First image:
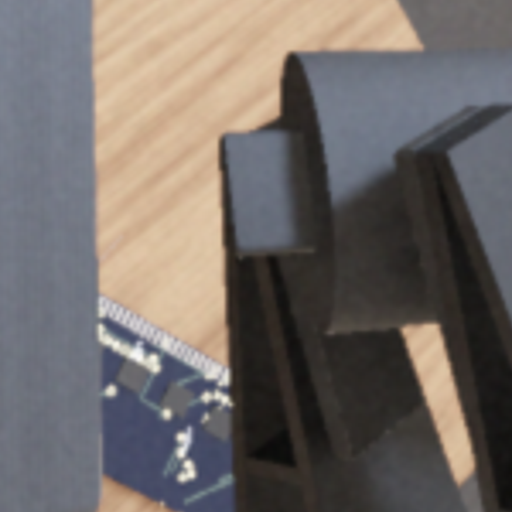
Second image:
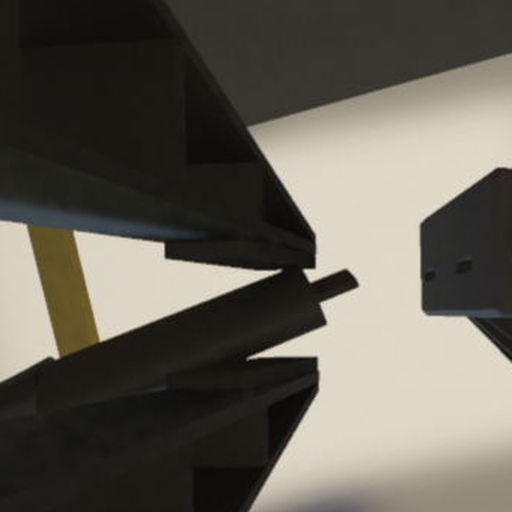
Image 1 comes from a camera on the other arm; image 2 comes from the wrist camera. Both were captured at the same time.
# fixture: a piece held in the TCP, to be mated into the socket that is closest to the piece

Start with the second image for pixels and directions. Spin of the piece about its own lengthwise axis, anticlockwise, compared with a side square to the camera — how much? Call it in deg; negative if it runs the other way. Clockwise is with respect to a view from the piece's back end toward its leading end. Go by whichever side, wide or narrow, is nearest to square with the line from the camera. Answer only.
-14
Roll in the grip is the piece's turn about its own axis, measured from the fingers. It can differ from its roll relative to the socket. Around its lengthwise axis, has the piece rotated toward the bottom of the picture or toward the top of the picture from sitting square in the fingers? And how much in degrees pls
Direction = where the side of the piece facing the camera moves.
15° down
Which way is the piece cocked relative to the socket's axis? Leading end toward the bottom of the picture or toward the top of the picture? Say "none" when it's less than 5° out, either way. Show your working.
Leading end at x=353, y=277
30 mm back along its center line: x=155, y=356
If it were straight, that would be at x=138, y=279
The difference has a component of 77.0 px toward the bottom of the picture
At about 7.06 px/mm, that's 77.0 / 7.06 = 10.9 mm
Its back end leans asin(10.9 / 30) = 21° that way, so its leading end points toward the top of the picture
Answer: up
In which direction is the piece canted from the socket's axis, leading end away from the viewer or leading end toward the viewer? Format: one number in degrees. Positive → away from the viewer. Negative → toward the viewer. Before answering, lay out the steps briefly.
If it were straight, the piece would be seen about 85° from end-on
It's seen about 85° from end-on
Its back end leans 85 - 85 = 0°
Answer: 0
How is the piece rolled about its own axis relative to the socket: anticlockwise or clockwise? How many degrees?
15° clockwise
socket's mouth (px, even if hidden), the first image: x=37, y=256
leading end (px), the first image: x=227, y=193
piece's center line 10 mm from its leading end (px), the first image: x=347, y=187
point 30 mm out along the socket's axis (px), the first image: x=340, y=223
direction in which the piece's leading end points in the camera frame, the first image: [-0.91, 0.02, -0.42]
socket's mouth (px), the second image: x=463, y=265
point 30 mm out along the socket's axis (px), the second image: x=258, y=267
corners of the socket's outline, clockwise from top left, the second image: x=456, y=261, x=471, y=257, x=471, y=270, x=456, y=273
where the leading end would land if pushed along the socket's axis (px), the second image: x=458, y=275
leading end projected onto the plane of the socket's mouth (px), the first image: x=48, y=208
